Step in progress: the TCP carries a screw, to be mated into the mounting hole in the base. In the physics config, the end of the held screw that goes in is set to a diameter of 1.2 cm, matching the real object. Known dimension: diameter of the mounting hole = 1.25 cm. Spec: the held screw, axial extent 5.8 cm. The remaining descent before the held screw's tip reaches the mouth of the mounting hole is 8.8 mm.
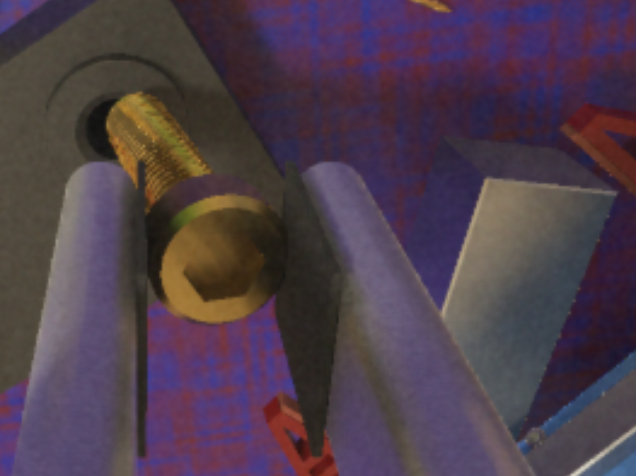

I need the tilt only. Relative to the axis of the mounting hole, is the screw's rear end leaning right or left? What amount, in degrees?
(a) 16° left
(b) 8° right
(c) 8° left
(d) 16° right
b

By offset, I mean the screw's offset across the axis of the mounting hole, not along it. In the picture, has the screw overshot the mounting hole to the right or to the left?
It has overshot to the right.

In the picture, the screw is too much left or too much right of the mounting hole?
Too much right

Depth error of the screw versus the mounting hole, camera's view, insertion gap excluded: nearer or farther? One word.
nearer

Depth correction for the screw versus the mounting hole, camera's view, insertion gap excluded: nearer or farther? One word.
farther

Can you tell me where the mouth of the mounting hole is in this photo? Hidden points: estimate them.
(117, 133)

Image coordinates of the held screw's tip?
(137, 123)

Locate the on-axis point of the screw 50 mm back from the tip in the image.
(208, 240)

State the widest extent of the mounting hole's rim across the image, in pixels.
65 px

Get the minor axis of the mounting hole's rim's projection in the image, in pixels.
61 px

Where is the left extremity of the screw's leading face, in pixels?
(106, 128)

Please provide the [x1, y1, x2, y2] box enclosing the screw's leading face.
[106, 92, 168, 153]

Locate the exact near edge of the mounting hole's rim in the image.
(113, 102)

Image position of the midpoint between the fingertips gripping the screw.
(212, 238)

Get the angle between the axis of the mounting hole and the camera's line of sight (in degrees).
19°

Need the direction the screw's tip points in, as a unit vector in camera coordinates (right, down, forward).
[-0.19, -0.44, 0.88]

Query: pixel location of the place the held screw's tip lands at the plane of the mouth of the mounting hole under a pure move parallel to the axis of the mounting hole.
(134, 108)

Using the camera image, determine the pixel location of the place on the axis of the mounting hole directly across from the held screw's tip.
(119, 149)
